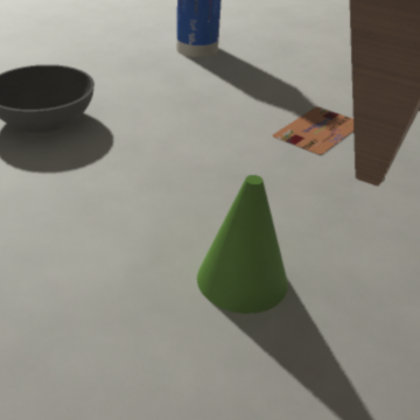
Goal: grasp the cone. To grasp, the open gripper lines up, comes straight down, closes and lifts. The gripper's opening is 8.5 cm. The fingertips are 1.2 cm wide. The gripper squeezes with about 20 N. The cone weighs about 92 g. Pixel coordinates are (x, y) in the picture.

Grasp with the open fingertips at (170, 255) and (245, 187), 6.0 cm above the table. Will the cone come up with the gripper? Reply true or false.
false
